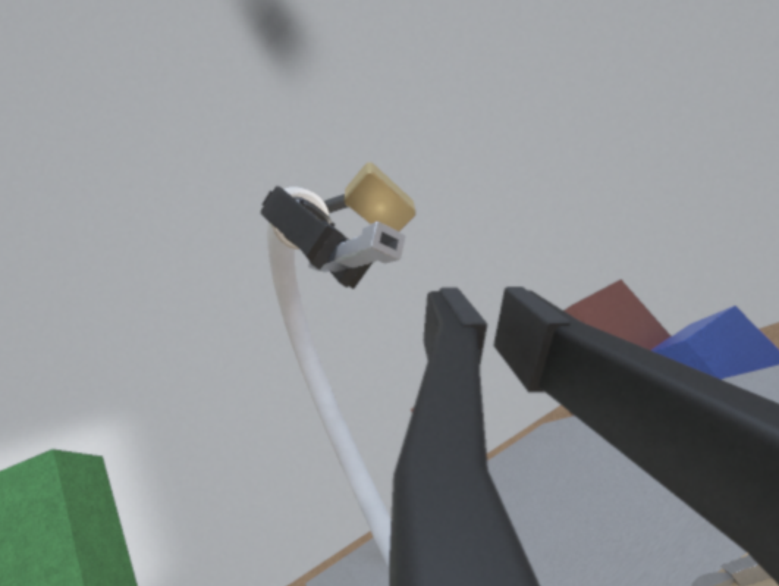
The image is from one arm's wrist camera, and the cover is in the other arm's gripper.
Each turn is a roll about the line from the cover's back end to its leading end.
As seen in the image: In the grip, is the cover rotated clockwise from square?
No
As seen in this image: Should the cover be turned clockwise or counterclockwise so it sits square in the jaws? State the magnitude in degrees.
Clockwise, 13 degrees
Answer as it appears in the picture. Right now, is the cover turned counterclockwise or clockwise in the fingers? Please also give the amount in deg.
Counterclockwise, 13 degrees
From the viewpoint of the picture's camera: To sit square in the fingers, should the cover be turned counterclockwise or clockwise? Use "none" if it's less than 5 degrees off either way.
Clockwise
